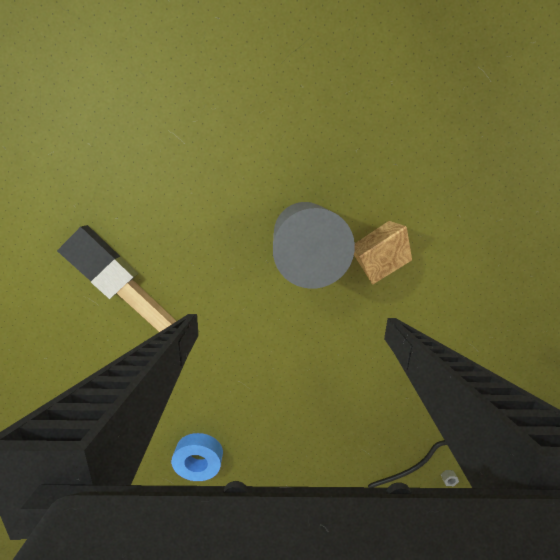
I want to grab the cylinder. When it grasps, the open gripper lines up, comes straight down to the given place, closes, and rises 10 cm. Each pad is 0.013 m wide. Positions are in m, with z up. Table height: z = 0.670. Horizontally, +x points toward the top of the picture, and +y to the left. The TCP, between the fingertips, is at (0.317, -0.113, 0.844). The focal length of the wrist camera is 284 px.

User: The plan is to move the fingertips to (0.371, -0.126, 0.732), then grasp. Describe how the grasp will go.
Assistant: It slips out as the fingers close.
